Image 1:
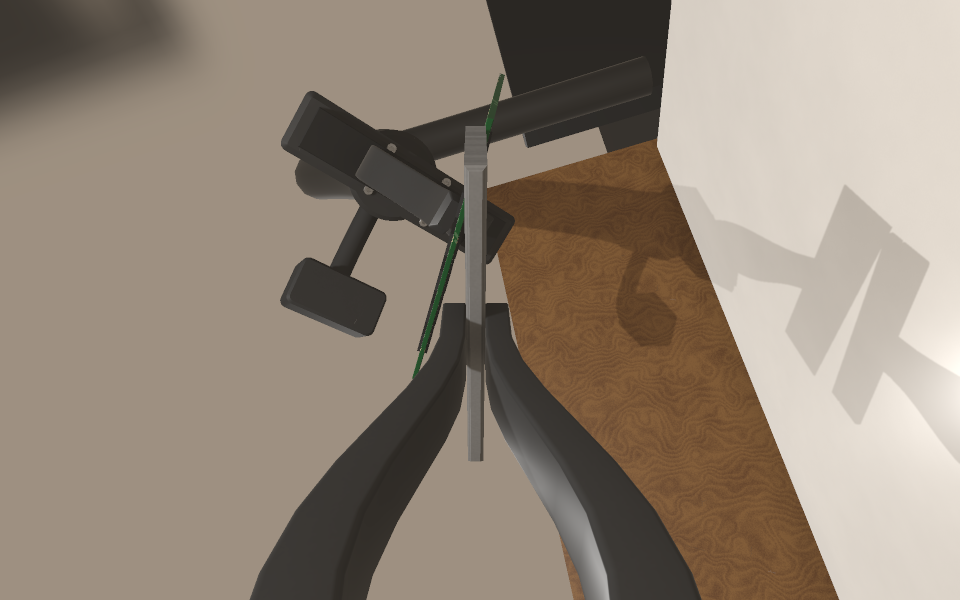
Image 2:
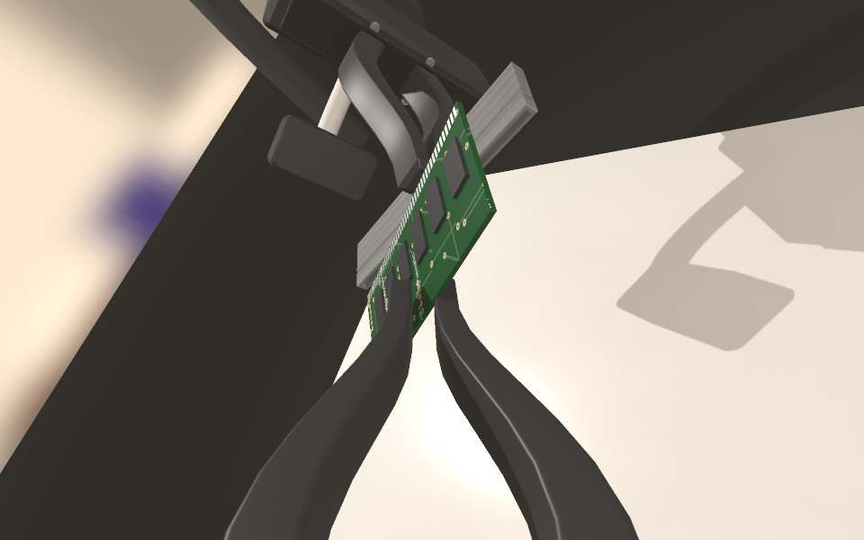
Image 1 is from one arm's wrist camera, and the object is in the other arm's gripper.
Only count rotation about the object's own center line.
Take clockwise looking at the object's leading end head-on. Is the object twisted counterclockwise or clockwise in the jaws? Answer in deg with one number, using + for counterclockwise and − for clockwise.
20.5
